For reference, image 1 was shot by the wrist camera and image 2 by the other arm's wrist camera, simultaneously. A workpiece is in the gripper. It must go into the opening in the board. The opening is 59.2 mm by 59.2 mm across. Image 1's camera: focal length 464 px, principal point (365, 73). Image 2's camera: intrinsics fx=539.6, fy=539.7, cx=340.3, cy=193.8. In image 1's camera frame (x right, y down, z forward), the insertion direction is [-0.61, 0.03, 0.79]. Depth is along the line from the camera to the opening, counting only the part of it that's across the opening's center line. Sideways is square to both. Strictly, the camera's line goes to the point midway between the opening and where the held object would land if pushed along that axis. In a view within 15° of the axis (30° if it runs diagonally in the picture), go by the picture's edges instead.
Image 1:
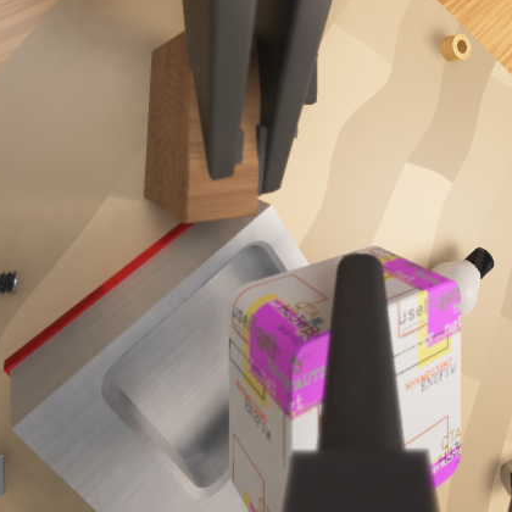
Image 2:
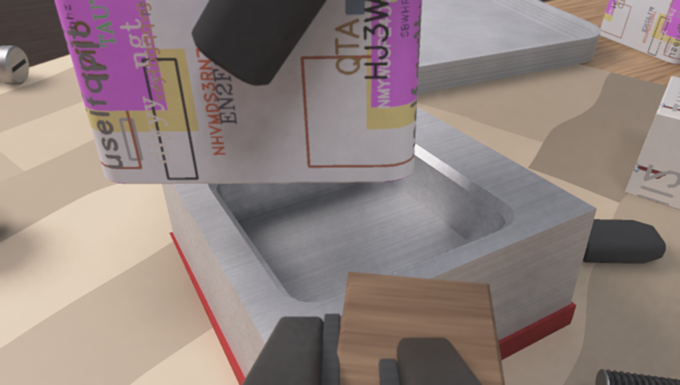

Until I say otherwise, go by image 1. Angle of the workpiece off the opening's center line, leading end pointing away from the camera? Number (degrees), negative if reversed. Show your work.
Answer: Leading end at (315, 351)
10 mm back along its center line: (332, 367)
If it were straight, that would be at (332, 366)
The difference has a component of 0.6 px farther from the camera
At about 2.5 px/mm, that's 0.6 / 2.5 = 0.2 mm
Its back end leans asin(0.2 / 10) = 1° that way, so its leading end points closer to the camera
Answer: -1

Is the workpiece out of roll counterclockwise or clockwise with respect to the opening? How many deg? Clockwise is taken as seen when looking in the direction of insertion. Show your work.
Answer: Across its leading end, its midline runs from (228, 390) to (383, 321)
Matched to the opening, that would run from (242, 435) to (374, 283)
So it's rolled about 31° clockwise
Answer: Clockwise, 31°
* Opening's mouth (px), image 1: (234, 363)
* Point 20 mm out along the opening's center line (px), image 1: (259, 394)
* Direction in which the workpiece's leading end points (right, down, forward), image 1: [-0.62, 0.00, 0.79]
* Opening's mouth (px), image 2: (352, 195)
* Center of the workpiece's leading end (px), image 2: (275, 120)
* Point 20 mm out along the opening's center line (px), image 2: (351, 126)
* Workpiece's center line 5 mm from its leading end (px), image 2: (273, 99)
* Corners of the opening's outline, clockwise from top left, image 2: (209, 176), (385, 128), (517, 217), (299, 303)
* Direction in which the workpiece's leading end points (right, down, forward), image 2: [0.03, 0.86, 0.51]
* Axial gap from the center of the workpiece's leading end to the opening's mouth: 25.8 mm
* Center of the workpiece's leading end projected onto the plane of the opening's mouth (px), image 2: (284, 215)
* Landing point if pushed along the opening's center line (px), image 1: (278, 320)

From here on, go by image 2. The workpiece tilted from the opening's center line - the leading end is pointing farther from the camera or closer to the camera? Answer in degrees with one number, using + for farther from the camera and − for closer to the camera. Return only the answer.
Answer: -1

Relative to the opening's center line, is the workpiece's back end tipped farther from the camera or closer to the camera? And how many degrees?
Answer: Farther, 1°
